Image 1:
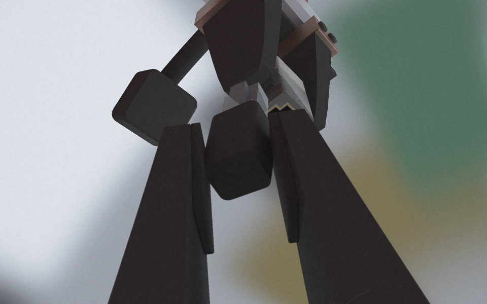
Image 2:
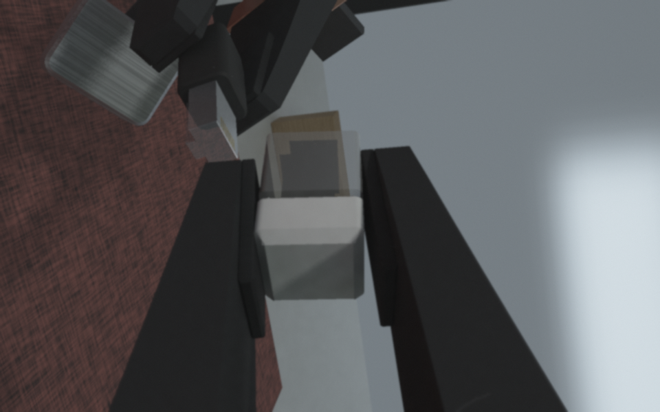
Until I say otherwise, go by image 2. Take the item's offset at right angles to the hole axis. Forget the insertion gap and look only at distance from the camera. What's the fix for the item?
Move it toward the camera.
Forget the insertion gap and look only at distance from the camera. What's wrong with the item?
Too far from the camera.
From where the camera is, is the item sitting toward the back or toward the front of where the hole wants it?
back
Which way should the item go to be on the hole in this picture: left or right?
right
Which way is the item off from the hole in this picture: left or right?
left
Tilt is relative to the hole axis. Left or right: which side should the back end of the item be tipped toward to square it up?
Right
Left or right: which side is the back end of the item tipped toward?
Left
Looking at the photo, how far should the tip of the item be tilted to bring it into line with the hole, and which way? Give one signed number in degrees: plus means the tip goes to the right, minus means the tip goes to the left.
-9°
